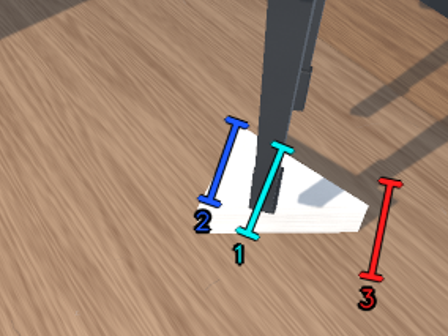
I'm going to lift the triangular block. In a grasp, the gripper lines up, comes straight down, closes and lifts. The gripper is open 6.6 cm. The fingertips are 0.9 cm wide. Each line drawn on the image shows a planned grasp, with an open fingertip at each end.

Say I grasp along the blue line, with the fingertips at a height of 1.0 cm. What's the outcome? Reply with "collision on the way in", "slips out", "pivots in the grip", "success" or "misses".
collision on the way in
